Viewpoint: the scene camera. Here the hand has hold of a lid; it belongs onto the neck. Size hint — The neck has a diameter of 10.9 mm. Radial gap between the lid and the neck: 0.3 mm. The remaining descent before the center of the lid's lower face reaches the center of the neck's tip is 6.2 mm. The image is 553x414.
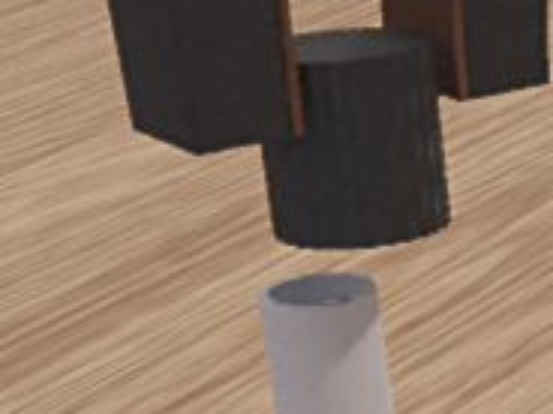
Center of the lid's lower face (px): [362, 226]
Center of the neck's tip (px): [316, 288]
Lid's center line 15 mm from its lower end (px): [341, 58]
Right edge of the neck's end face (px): [375, 282]
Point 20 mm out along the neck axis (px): [284, 71]
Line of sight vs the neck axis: 73°
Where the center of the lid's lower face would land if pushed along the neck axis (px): [372, 292]

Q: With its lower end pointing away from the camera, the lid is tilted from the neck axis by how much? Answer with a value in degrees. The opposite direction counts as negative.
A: -1

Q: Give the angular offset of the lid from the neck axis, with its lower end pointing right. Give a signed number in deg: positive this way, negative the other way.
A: -1

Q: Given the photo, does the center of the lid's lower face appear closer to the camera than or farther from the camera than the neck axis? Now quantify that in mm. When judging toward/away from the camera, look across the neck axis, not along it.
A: Closer, 3.3 mm

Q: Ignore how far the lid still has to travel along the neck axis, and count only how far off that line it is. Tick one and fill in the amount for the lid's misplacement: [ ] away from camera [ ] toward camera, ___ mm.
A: Toward camera, 3.3 mm
